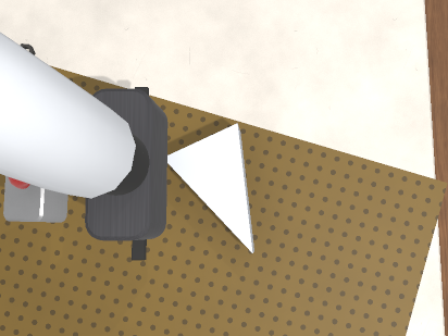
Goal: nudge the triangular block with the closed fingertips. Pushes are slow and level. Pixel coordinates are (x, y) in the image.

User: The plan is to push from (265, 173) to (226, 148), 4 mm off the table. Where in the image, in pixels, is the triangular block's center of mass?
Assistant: (220, 180)

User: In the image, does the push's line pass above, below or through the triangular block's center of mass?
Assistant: Above it

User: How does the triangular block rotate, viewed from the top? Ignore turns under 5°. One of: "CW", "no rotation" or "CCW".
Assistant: CCW
